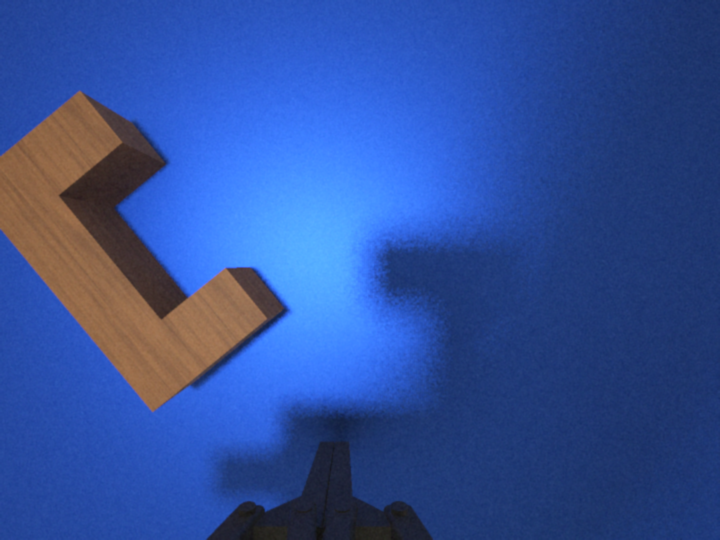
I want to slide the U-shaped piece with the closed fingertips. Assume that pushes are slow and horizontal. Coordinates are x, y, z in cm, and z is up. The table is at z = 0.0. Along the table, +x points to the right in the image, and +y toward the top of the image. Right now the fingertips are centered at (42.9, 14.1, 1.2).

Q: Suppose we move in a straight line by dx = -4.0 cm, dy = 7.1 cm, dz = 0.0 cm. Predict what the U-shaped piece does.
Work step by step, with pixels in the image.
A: The push goes from (334, 459) to (227, 273).
In the image, it goes mostly up.
The center of mass is at (130, 261). Projected to the push's height, it's at (135, 261).
The push's line passes right of the center of mass.
Pushing up, right of the center of mass, turns it counterclockwise.
Answer: It slides, and turns counterclockwise by about 15° (seen from above).
